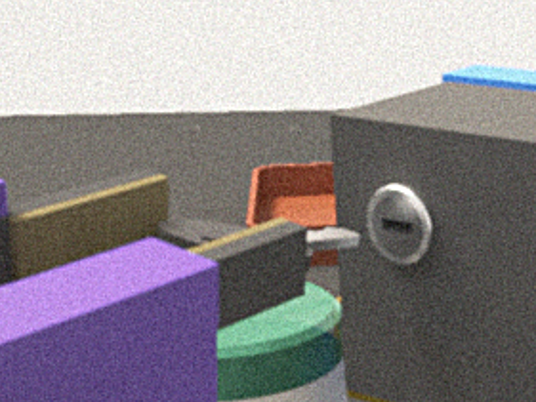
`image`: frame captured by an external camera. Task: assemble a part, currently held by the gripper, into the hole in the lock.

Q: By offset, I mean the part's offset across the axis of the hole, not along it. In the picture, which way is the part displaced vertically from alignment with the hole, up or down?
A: Up
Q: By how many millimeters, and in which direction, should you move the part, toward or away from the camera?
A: 5.1 mm toward the camera
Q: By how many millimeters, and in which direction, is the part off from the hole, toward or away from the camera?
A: 5.1 mm away from the camera
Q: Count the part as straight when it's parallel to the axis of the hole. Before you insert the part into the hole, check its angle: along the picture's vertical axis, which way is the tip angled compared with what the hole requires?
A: Down
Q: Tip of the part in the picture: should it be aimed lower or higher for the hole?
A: higher
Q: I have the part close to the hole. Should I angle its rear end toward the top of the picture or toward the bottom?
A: Bottom
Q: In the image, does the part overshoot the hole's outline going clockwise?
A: Yes.
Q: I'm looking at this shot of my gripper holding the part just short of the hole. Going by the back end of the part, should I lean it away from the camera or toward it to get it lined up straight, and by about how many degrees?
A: Away from the camera, 16°
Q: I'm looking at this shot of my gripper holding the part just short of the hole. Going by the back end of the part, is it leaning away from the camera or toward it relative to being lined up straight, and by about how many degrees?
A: Toward the camera, 16°
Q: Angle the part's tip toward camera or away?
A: toward
